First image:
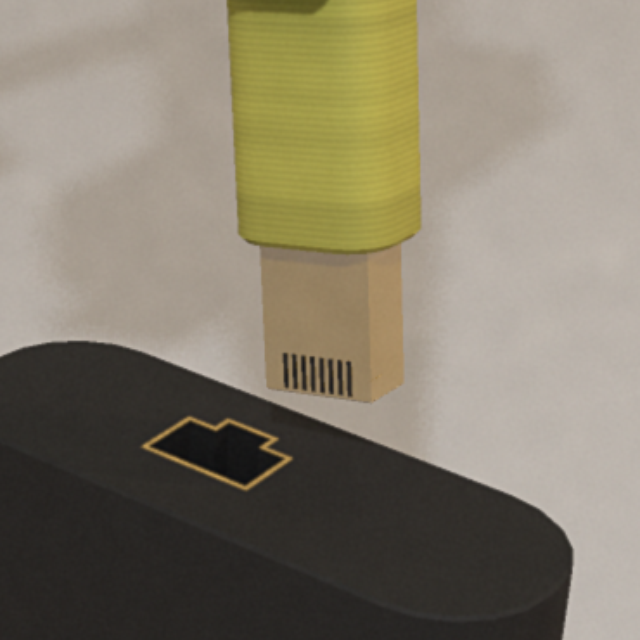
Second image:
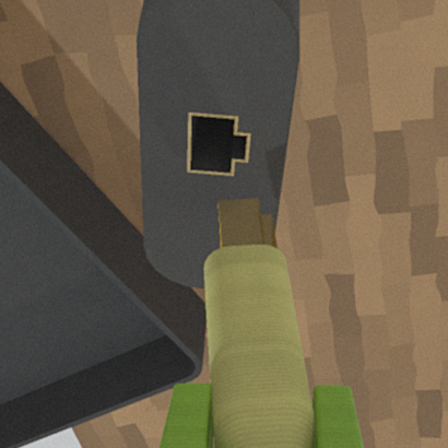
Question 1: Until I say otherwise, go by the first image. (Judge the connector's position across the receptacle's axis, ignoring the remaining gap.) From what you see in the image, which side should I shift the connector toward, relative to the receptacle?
The left
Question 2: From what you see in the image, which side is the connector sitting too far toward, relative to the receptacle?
The right
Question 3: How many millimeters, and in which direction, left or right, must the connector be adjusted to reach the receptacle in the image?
11.2 mm, left
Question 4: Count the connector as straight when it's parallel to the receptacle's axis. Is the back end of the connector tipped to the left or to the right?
left
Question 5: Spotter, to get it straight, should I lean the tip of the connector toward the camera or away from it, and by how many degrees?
Away from the camera, 11.0°
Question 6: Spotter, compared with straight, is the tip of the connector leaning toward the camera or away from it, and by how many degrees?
Toward the camera, 11.0°
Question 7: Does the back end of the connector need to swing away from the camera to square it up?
No
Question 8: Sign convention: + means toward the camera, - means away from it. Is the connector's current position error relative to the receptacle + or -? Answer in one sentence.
The error is +.
